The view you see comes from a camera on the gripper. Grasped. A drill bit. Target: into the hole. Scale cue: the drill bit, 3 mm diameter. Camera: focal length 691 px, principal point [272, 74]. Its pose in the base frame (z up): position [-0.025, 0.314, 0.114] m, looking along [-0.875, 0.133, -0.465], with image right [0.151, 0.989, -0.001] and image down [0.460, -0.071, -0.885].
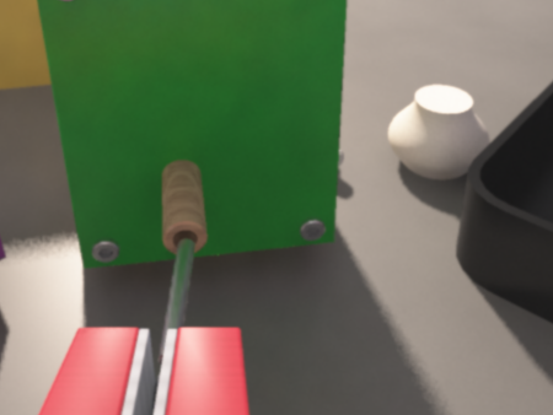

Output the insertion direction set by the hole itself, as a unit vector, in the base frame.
[-1.00, 0.00, 0.00]

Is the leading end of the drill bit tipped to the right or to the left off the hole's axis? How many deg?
8.6 degrees right

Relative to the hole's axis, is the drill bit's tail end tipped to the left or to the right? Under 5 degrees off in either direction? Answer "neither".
left

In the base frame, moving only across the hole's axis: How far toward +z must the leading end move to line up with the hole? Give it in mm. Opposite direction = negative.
-0.1

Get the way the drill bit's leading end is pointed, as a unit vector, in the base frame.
[-0.99, 0.15, 0.02]

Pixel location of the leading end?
[186, 244]

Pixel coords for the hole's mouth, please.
[185, 239]

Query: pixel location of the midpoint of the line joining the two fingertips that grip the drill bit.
[164, 379]

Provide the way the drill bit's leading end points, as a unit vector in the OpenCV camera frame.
[0.00, -0.48, 0.88]

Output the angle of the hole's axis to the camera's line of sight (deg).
40.8

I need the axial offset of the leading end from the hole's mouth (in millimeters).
1.3

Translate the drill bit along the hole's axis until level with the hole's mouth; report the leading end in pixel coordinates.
[186, 239]

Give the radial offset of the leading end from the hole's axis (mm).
0.2
